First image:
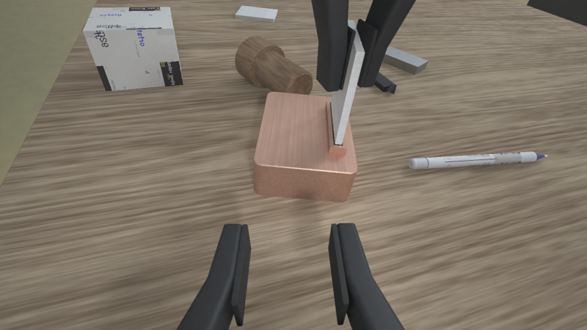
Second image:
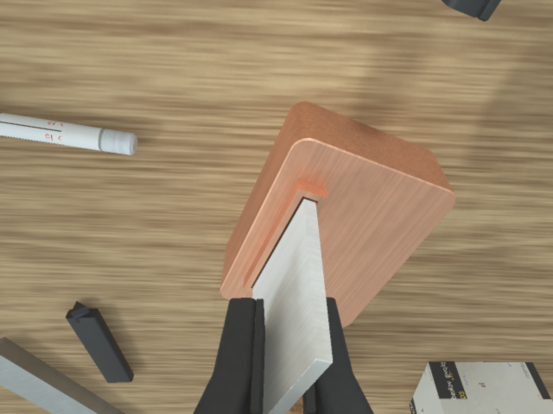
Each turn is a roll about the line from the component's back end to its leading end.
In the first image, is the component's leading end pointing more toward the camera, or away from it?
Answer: away

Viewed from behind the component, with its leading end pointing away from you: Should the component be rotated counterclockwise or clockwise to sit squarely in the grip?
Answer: counterclockwise
